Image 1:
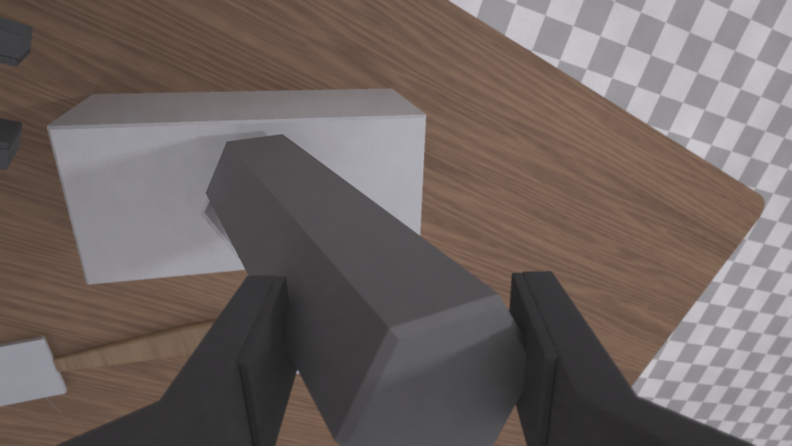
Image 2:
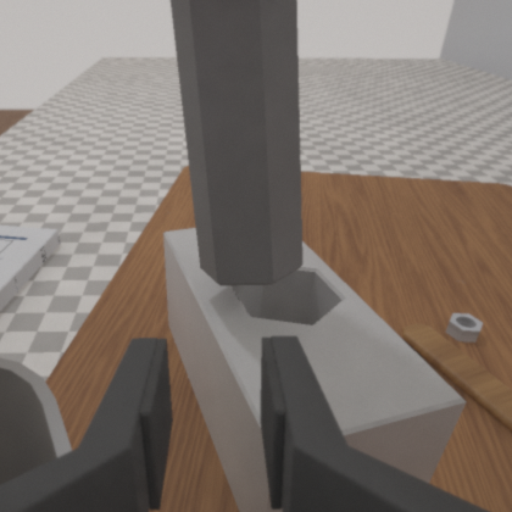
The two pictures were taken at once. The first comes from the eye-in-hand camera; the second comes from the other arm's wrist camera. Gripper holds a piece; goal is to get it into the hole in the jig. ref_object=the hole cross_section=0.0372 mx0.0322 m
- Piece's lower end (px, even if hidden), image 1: [260, 182]
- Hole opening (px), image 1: [262, 209]
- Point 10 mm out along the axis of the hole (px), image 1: [263, 221]
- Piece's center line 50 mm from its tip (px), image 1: [313, 244]
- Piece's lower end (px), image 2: [250, 270]
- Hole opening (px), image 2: [286, 290]
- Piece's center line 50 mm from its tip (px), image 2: [238, 99]
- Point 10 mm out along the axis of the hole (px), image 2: [289, 265]
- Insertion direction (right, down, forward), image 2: [-0.01, 0.83, 0.56]
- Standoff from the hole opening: 10.4 mm
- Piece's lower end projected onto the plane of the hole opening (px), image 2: [248, 297]
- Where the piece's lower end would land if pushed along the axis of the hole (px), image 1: [260, 171]
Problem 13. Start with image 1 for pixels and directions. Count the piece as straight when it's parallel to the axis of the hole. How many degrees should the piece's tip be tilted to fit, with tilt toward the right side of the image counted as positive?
13°
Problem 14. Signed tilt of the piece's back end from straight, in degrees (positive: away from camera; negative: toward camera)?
-3°
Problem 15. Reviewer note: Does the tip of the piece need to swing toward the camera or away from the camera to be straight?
The tip needs to swing 3° toward the camera.
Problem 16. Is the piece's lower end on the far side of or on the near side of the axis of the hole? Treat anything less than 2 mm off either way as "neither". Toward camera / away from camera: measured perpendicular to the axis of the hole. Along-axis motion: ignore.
Near side
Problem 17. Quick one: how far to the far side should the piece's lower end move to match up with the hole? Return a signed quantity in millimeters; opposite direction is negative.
13.3
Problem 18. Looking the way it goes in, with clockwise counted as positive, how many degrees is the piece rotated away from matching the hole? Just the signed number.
-2
